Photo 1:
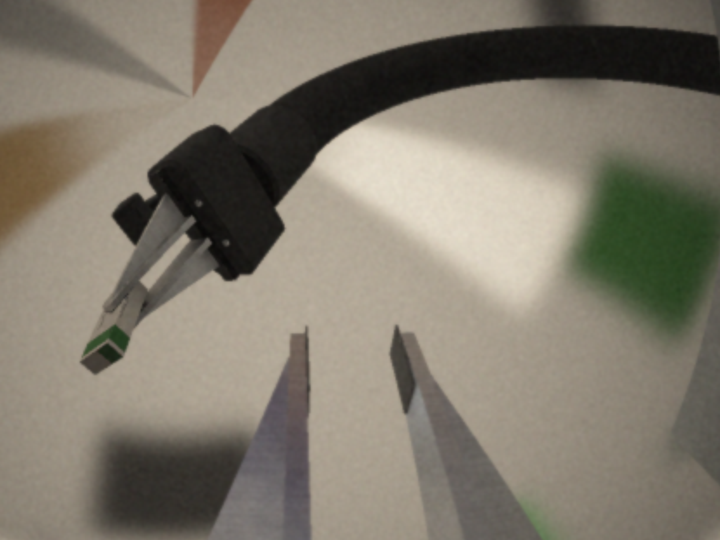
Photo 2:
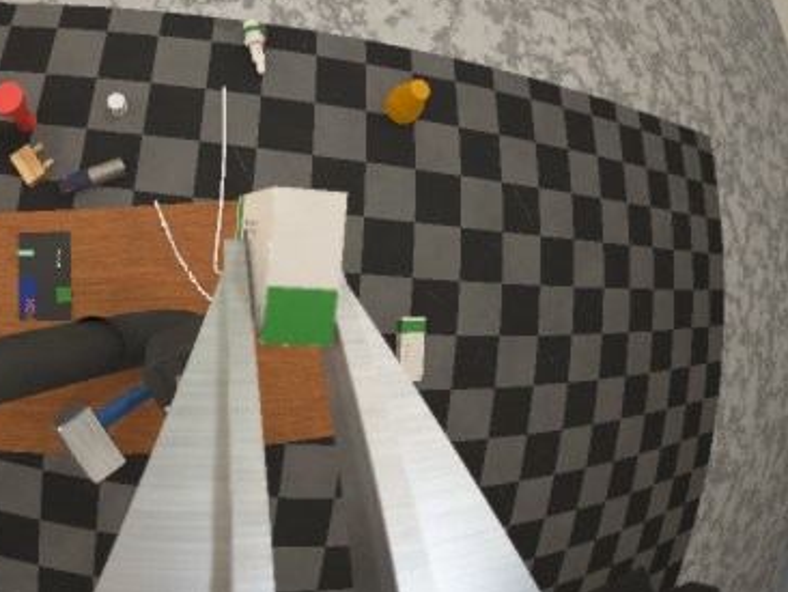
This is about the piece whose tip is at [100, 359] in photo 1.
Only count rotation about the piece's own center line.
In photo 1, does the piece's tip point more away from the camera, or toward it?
Toward

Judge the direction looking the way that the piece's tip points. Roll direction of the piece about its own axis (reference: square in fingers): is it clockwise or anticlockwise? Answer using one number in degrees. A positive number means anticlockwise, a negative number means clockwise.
-5

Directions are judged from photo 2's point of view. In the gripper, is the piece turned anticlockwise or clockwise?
Clockwise

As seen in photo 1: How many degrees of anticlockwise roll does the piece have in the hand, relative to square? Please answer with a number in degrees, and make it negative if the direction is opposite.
5
